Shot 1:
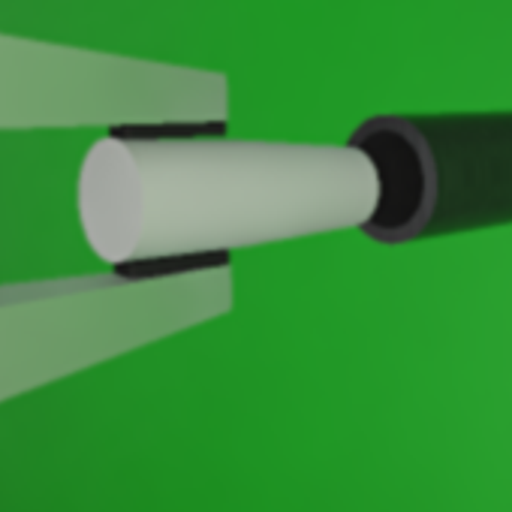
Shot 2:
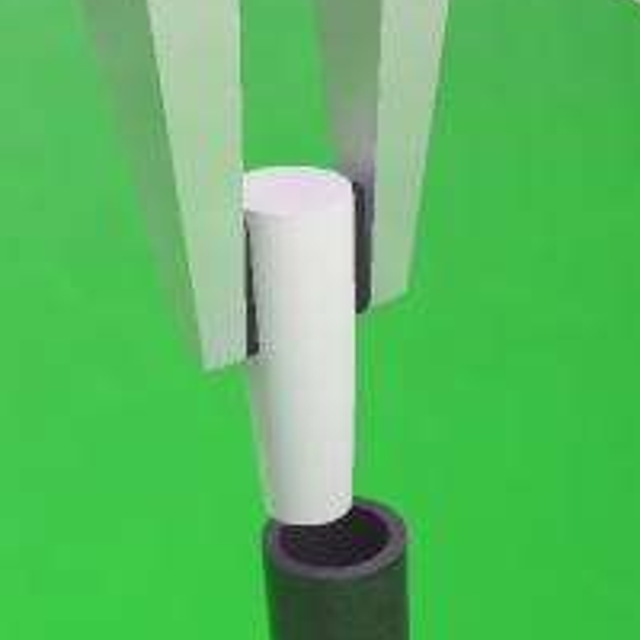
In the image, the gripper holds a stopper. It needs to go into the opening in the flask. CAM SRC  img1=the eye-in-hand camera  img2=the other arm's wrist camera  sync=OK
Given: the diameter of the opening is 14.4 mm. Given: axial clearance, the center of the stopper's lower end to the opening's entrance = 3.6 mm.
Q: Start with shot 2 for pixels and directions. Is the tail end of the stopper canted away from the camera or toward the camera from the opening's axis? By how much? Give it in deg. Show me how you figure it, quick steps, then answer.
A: Leading end at (308, 502)
30 mm back along its center line: (294, 283)
If it were straight, that would be at (293, 287)
The difference has a component of 4.3 px away from the camera
At about 3.9 px/mm, that's 4.3 / 3.9 = 1.1 mm
Its tail end leans asin(1.1 / 30) = 2° that way, so its leading end points toward the camera
Answer: away, 2°
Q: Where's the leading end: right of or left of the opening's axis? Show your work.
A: Leading end at (308, 502), opening at (334, 535)
Gap along the axis ≈ 3.6 mm
Pushed straight in, it lands at (309, 525)
Its miss has a component of 23.7 px left
Scale that way ≈ 7.75 px/mm
Offset = 23.7 / 7.75 = 3.1 mm
Answer: left
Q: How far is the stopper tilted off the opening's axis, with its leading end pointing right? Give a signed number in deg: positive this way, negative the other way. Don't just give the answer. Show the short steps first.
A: Leading end at (308, 502)
30 mm back along its center line: (294, 283)
If it were straight, that would be at (293, 287)
The difference has a component of 0.8 px right
At about 8.61 px/mm, that's 0.8 / 8.61 = 0.1 mm
Its tail end leans asin(0.1 / 30) = 0° that way
Answer: 0
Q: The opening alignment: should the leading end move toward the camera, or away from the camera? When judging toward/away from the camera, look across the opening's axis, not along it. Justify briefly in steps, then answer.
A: Shot 2: leading end at (308, 502), opening at (334, 535)
Shot 1: leading end at (350, 186), opening at (386, 179)
Let g be the gap along the axis, d the offset away from shot 2's camera, and s the offset to the right in shot 2
s ≈ -3.1 mm
In shot 2 it looks 4.4 mm out along the axis: 0.82 g + 0.57 d + 0.01 s = 4.4
In shot 1 it looks 0.5 mm across the axis (down is positive): -0.68 d - 0.73 s = 0.5
Solving: g = 3.6 mm, d = 2.6 mm
Answer: toward
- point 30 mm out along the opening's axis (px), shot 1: (229, 195)
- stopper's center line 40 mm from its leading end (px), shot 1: (118, 200)
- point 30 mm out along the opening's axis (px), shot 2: (322, 324)
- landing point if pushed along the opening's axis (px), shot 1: (366, 184)
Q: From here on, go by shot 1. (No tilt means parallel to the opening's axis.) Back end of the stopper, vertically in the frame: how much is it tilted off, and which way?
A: 2°, up
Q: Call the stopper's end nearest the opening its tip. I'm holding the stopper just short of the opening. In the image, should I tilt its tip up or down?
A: Up
